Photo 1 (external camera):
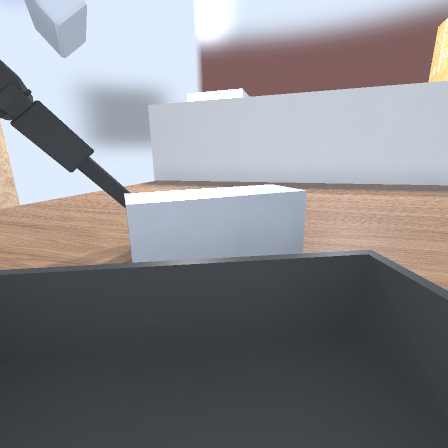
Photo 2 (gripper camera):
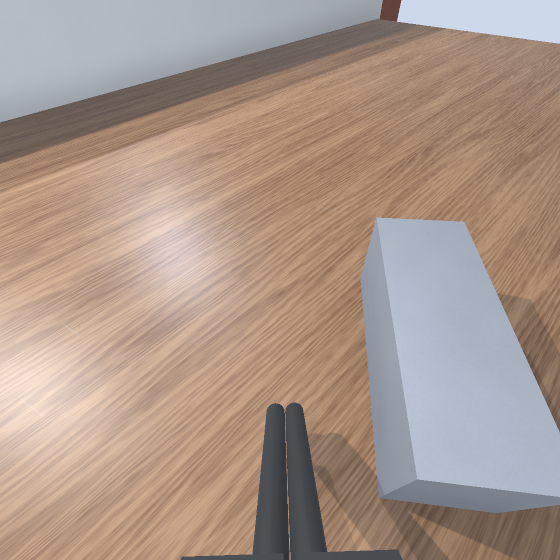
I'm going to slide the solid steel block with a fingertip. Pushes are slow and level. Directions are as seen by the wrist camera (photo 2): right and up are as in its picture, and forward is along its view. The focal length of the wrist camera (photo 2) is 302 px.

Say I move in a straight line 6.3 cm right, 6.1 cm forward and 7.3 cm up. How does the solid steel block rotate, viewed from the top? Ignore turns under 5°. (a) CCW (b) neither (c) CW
c

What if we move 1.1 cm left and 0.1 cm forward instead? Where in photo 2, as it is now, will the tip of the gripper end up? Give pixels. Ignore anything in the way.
(257, 414)
